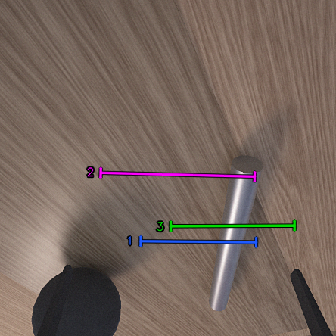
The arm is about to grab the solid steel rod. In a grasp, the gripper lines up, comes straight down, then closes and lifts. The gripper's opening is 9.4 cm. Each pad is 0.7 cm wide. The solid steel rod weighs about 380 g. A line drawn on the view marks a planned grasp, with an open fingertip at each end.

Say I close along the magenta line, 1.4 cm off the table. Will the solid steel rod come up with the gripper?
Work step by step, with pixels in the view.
Open fingertips: [100, 172] and [254, 176]
Way in: a finger hits the solid steel rod at [255, 183].
Answer: No.
